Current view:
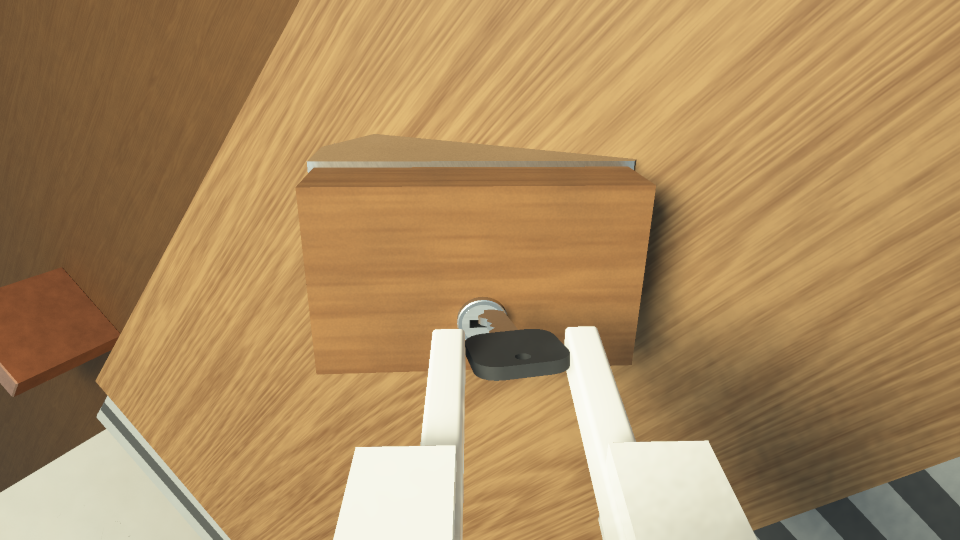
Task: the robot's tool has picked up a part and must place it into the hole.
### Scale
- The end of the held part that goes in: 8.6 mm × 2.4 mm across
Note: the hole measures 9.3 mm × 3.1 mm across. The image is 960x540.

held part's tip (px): [488, 313]
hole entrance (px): [482, 323]
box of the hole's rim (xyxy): [469, 319, 496, 327]
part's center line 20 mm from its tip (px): [502, 333]
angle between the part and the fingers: 19°
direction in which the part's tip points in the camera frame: [-0.18, -0.19, 0.96]
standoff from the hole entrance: 12.5 mm
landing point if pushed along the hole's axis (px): [484, 296]
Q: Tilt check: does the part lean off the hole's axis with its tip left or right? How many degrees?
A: 8° left
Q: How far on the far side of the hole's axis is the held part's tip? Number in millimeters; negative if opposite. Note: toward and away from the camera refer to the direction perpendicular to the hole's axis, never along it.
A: -10.3
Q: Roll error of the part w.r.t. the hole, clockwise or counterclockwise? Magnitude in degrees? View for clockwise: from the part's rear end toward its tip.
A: 2° counterclockwise
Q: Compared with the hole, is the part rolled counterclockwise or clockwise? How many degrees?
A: 2° counterclockwise
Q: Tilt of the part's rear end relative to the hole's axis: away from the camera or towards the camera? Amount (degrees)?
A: 9° towards
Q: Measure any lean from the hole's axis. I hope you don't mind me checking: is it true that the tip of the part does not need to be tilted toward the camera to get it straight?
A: No
